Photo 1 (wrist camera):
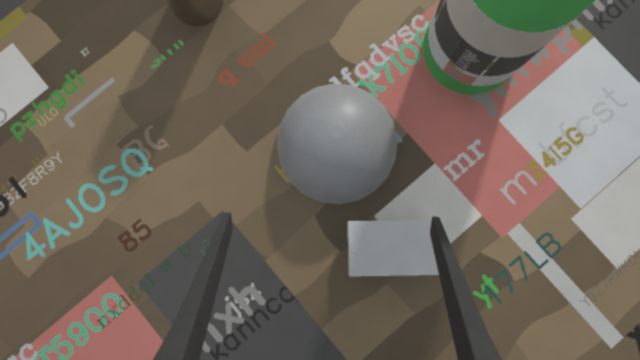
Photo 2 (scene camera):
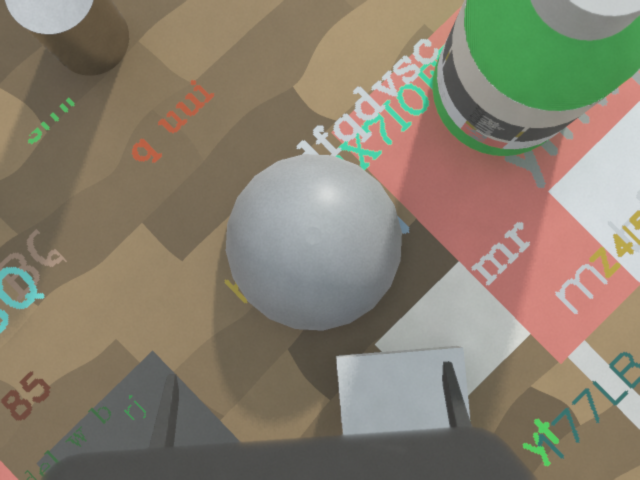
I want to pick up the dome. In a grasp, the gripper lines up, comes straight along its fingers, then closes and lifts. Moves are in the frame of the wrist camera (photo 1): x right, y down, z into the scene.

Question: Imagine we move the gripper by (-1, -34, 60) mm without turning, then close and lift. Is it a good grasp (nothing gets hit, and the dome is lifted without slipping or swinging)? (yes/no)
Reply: yes

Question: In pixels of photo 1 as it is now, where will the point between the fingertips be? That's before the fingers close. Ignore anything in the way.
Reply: (325, 140)

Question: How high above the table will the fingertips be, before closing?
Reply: 10 mm

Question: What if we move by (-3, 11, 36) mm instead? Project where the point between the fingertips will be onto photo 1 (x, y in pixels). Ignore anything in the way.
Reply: (322, 240)

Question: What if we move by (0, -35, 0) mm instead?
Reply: (331, 122)

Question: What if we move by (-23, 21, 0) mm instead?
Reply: (266, 279)

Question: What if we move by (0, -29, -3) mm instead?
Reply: (331, 139)

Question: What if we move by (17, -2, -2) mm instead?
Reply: (379, 216)

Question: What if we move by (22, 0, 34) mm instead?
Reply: (379, 215)

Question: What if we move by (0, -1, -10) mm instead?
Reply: (331, 220)
